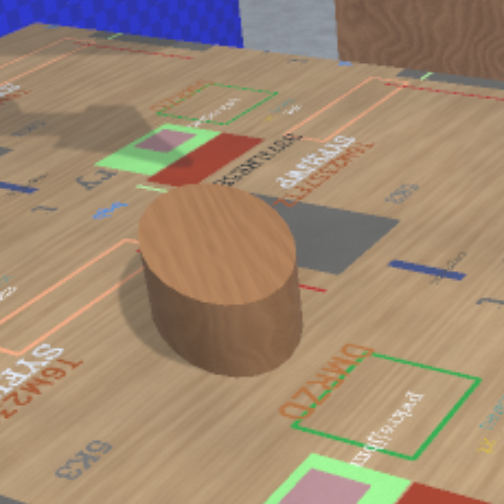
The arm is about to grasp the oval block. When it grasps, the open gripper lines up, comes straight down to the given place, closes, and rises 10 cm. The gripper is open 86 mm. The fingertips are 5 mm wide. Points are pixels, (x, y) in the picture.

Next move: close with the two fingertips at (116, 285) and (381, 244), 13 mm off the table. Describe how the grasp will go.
It's held firmly, and lifts cleanly.
